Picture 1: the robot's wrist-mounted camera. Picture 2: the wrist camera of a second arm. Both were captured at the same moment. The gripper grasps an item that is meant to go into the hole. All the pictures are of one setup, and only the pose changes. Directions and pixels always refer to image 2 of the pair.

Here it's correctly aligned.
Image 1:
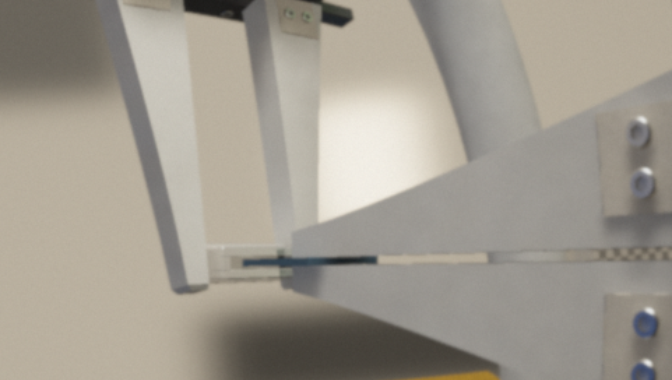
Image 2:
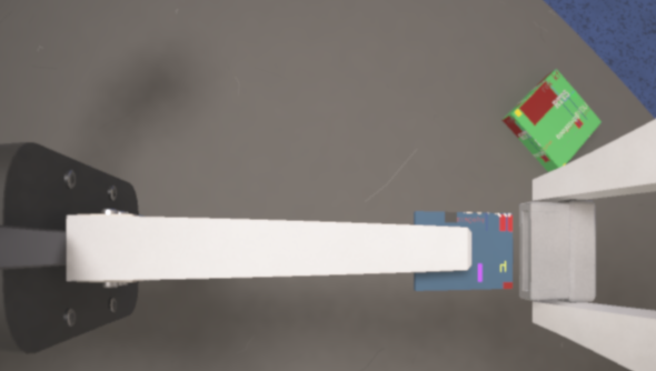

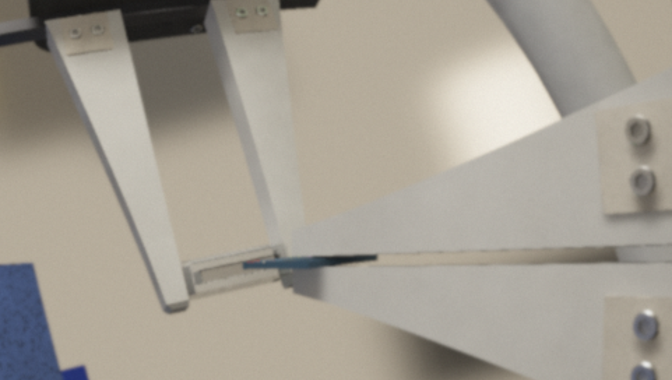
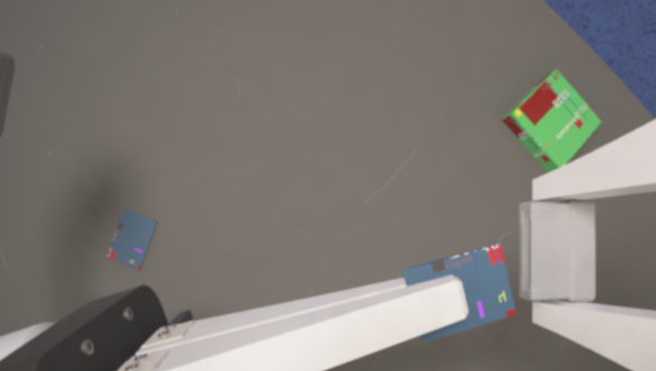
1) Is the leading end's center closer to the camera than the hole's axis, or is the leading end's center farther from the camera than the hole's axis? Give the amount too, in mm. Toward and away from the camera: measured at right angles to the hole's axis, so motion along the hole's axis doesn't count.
0.8 mm farther
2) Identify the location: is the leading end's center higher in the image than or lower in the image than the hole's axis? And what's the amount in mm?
9.0 mm lower
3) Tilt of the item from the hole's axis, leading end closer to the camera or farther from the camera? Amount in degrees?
8.3 degrees closer
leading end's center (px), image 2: (508, 279)

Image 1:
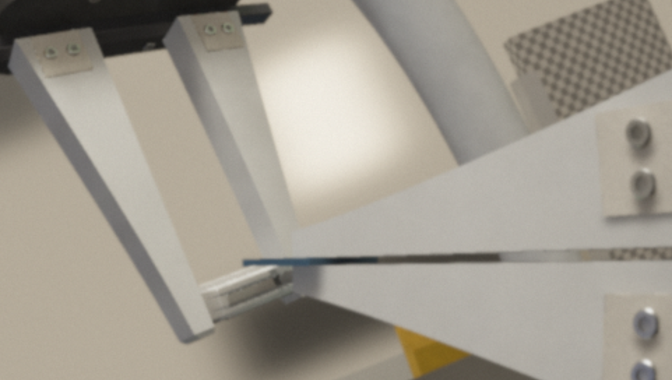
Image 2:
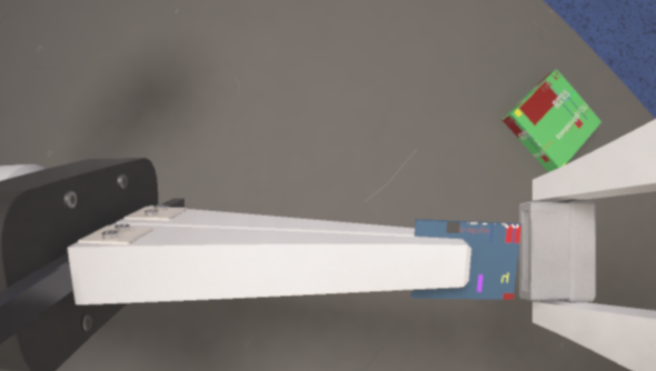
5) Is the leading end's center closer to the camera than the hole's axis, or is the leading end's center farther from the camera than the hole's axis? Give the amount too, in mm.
6.5 mm closer
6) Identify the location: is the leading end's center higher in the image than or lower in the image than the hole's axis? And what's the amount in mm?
3.4 mm lower
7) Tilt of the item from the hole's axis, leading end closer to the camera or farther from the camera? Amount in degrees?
7.3 degrees closer
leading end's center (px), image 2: (516, 261)

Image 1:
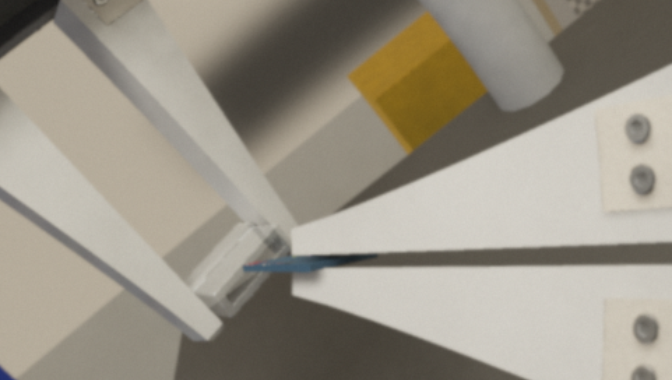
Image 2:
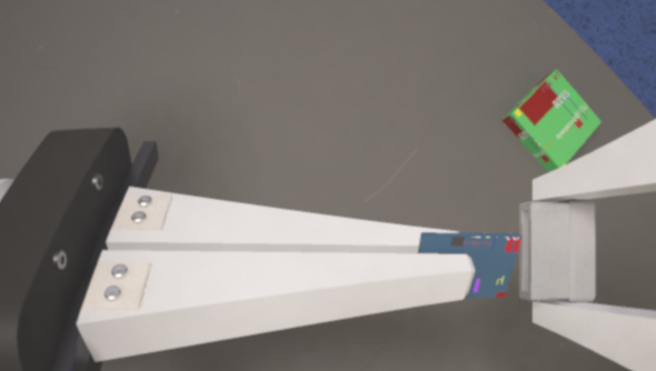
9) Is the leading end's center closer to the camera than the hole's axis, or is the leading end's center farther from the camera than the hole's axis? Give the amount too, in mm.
1.6 mm farther
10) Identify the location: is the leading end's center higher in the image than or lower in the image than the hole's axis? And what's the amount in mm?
5.0 mm lower
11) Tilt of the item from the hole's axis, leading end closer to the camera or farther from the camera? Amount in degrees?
0.0 degrees
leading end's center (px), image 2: (512, 266)

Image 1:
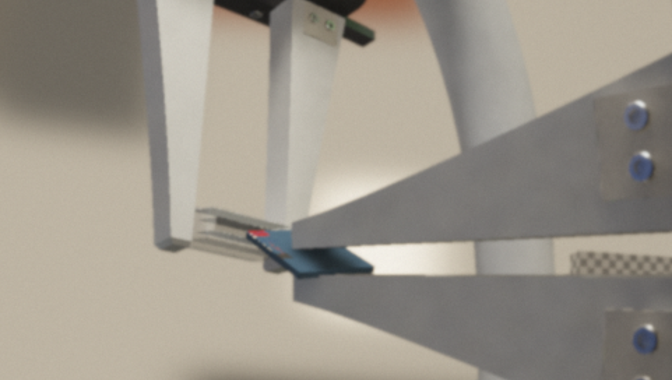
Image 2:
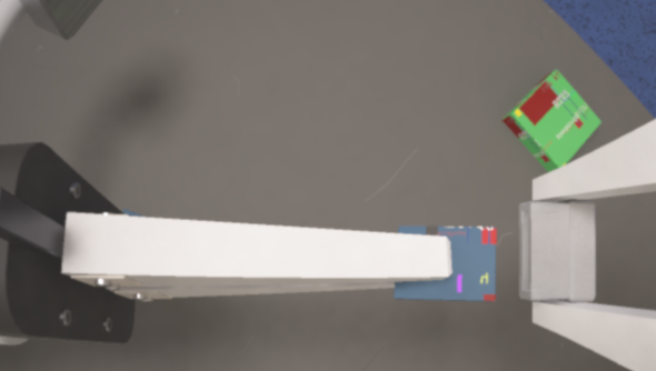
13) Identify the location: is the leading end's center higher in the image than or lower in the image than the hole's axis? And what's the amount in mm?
4.2 mm lower
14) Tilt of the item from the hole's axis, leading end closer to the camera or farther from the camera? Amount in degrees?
22.3 degrees closer
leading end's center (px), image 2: (495, 264)

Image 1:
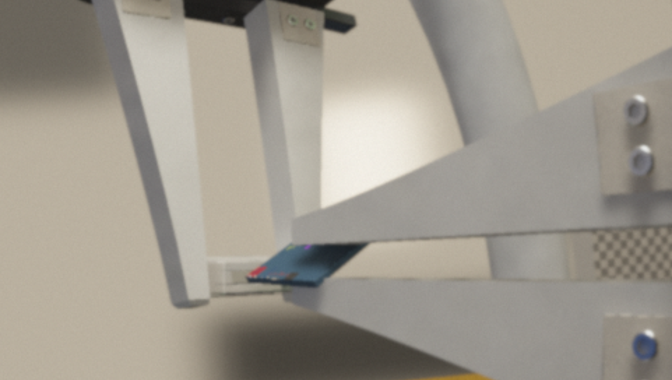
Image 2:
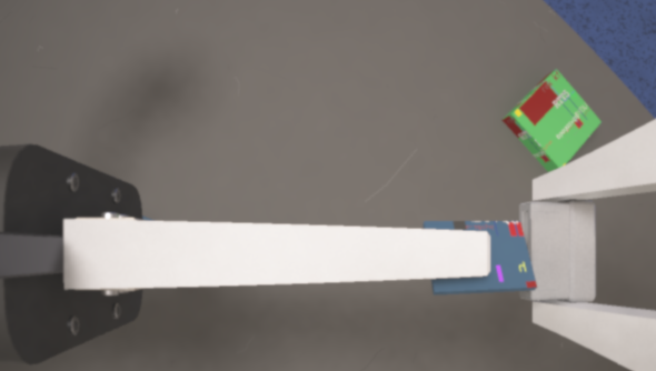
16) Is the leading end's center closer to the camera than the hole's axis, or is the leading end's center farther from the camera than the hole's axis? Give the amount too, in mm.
5.5 mm closer
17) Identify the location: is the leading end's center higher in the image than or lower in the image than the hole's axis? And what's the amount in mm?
1.1 mm lower
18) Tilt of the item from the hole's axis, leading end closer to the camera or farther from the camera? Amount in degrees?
1.5 degrees closer
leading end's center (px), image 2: (527, 254)
